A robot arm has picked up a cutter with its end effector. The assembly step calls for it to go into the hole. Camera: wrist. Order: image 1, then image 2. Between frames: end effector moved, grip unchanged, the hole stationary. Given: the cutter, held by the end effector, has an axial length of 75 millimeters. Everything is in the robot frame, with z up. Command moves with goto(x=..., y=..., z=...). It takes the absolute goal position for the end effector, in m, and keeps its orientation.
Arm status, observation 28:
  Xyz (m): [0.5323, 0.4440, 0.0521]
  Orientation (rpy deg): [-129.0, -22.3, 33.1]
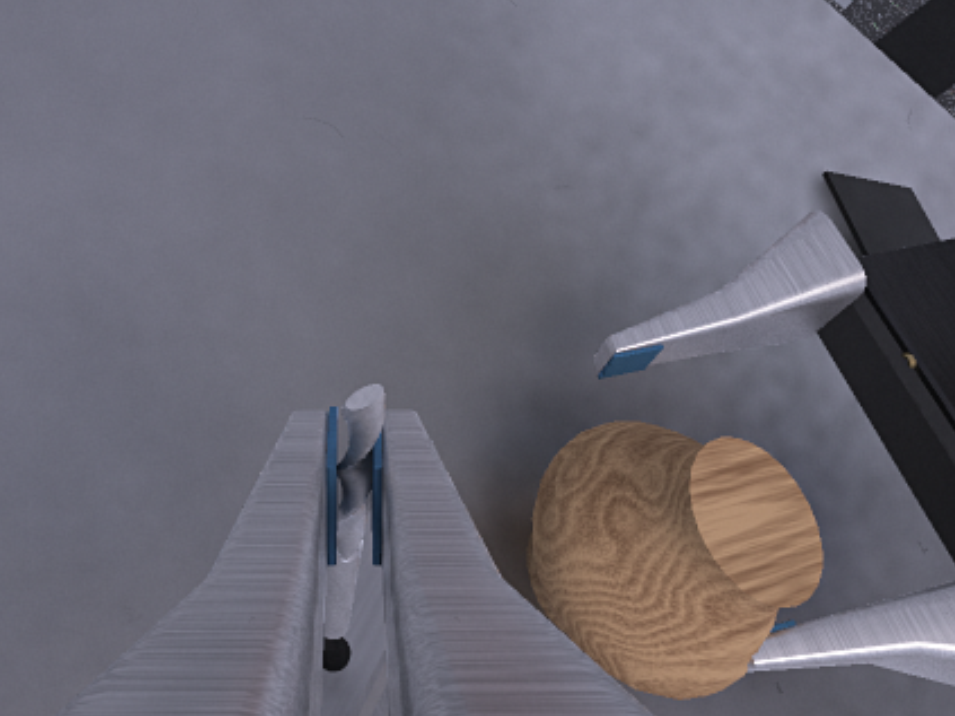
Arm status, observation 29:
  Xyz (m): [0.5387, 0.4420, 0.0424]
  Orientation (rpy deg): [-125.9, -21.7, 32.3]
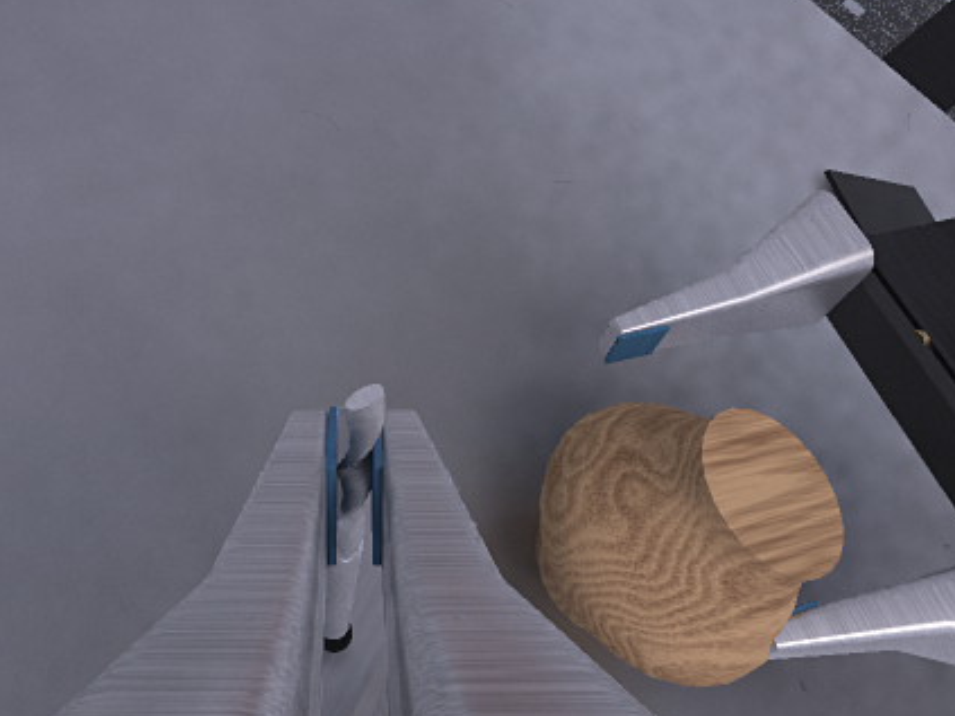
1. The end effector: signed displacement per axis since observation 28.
[0.0064, -0.0020, -0.0097]

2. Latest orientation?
[-125.9, -21.7, 32.3]

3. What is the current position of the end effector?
[0.5387, 0.4420, 0.0424]
